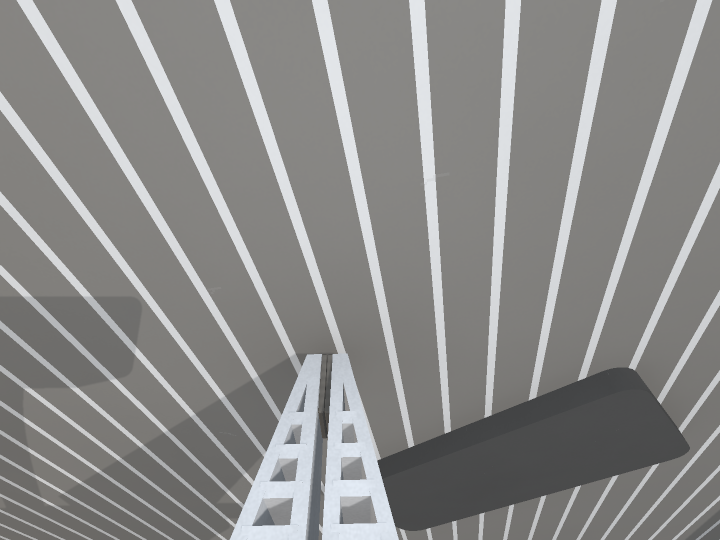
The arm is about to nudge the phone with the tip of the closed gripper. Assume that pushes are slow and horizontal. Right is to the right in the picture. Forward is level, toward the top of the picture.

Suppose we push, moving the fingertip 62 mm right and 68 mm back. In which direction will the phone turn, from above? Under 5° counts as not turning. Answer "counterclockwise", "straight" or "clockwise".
straight

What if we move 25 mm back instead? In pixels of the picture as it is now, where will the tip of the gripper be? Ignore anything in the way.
[332, 410]

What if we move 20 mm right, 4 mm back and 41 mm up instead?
[403, 517]
